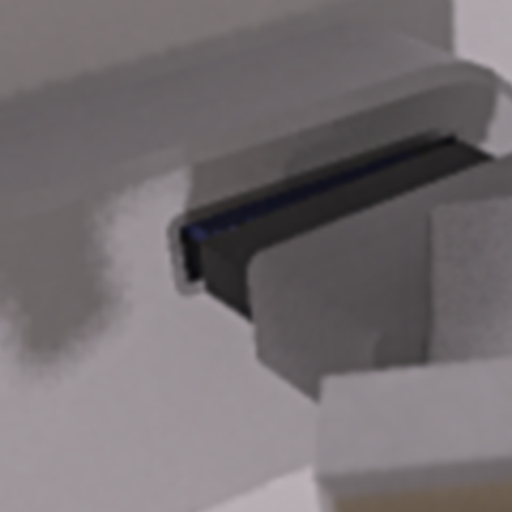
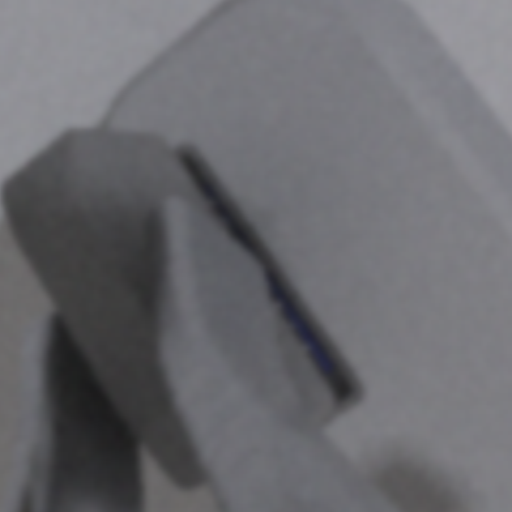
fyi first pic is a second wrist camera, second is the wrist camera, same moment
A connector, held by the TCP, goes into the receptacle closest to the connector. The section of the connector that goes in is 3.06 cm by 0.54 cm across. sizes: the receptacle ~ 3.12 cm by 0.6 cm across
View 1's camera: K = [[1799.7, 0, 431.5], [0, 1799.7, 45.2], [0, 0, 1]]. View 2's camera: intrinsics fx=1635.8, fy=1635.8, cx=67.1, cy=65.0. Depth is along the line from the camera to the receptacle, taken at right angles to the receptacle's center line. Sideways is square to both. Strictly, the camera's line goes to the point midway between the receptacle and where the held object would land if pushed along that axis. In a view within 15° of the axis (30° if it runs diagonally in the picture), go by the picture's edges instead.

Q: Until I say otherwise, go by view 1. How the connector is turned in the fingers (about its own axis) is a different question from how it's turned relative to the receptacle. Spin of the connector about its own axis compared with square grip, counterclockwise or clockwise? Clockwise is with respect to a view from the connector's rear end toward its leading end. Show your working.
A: Across its leading end, its midline runs from (335, 186) to (340, 237)
Square in the fingers, that would run from (333, 187) to (342, 236)
So it's rolled about 5° clockwise
So: Clockwise
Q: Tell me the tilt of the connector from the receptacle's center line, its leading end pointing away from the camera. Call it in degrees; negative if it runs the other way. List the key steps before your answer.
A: Leading end at (337, 212)
10 mm back along its center line: (401, 247)
If it were straight, that would be at (394, 243)
The difference has a component of 7.9 px away from the camera
At about 8.6 px/mm, that's 7.9 / 8.6 = 0.9 mm
Its rear end leans asin(0.9 / 10) = 5° that way, so its leading end points toward the camera
So: -5
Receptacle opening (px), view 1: (327, 206)
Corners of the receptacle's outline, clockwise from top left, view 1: (177, 226), (456, 132), (462, 187), (186, 285)
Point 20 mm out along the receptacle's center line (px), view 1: (443, 270)
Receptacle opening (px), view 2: (249, 284)
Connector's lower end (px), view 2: (242, 287)
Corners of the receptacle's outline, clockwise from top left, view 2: (148, 182), (187, 151), (355, 391), (312, 421)
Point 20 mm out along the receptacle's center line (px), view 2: (174, 314)
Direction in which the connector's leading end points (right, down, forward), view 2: [0.46, 0.06, 0.89]
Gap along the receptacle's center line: 2.1 mm
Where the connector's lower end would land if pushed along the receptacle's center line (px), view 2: (249, 284)
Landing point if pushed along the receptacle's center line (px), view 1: (326, 206)
